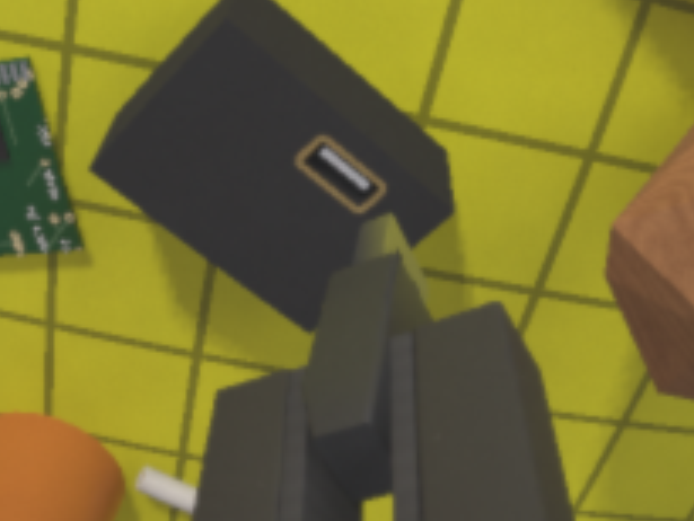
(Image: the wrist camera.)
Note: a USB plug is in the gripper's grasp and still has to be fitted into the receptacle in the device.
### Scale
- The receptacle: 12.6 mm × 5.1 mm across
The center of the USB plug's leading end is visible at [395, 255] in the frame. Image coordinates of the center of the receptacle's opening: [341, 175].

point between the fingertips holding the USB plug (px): [376, 384]
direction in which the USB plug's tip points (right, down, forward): [0.09, -0.43, 0.90]
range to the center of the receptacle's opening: 15.1 cm
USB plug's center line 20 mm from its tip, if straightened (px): [399, 355]
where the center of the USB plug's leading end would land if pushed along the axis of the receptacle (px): [391, 152]

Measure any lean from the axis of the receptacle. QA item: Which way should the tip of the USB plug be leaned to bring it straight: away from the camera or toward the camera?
The tip should be leaned 4° toward the camera.

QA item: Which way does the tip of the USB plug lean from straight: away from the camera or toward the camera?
The tip leans 4° away from the camera.

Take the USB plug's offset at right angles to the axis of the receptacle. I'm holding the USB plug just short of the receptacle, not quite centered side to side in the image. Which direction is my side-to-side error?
Rightward.

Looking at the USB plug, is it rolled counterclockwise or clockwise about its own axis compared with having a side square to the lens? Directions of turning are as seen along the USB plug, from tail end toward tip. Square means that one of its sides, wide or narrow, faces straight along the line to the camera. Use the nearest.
counterclockwise

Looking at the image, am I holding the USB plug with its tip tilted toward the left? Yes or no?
No

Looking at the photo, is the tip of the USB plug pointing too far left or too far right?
It's pointing too far right.

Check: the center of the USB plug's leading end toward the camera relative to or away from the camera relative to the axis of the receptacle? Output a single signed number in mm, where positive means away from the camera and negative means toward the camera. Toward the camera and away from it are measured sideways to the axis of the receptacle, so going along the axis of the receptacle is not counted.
-4.1

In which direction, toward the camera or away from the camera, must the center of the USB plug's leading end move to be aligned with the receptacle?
away

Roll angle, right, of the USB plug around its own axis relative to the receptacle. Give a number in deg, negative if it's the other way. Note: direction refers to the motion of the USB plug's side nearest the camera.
20

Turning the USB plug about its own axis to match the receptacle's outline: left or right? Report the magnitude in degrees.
left, 20 degrees
